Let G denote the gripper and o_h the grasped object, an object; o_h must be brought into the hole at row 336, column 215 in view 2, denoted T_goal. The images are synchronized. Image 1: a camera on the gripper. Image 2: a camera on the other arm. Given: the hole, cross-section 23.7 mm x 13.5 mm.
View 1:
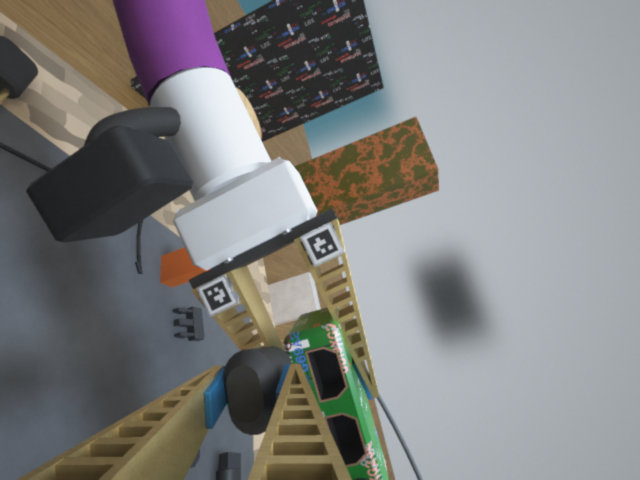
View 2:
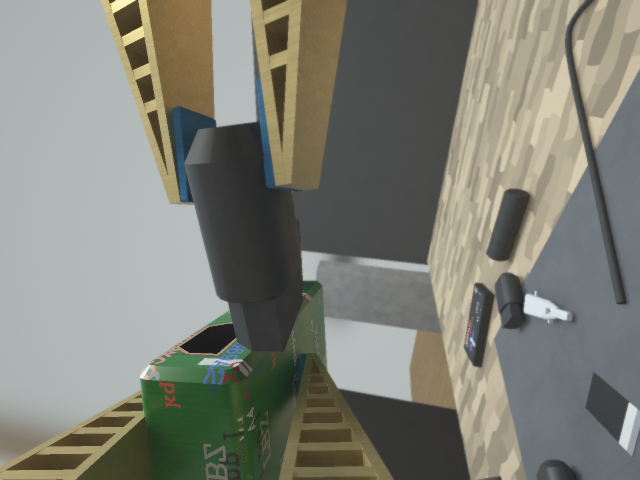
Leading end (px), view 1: (282, 375)
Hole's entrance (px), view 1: (327, 373)
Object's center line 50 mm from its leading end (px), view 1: (244, 393)
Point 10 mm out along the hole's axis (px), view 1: (326, 381)
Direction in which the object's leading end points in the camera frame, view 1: [0.17, 0.25, 0.95]
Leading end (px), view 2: (271, 324)
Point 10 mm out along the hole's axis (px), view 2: (212, 303)
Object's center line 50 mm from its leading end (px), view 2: (233, 126)
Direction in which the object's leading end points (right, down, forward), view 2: [0.13, 0.93, 0.34]
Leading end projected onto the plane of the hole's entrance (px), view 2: (272, 347)
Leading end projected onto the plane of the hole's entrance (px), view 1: (284, 370)

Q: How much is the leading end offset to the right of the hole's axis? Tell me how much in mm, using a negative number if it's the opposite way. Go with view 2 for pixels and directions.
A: +15.4

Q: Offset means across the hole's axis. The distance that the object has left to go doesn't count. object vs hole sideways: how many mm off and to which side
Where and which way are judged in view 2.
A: 15.4 mm, right

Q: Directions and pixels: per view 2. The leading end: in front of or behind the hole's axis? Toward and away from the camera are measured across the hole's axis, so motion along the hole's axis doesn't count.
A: In front

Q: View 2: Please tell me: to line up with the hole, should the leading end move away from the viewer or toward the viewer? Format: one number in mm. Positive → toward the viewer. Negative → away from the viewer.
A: -14.1

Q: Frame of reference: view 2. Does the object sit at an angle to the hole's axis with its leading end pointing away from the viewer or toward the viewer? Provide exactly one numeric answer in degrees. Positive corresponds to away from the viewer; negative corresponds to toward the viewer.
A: +13

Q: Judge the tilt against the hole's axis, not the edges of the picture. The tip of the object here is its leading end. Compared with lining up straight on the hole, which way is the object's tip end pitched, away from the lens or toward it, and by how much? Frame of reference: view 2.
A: Away from the lens, 13°

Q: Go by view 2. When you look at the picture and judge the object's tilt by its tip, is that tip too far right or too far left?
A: The tip is too far right.

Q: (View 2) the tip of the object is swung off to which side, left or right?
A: right
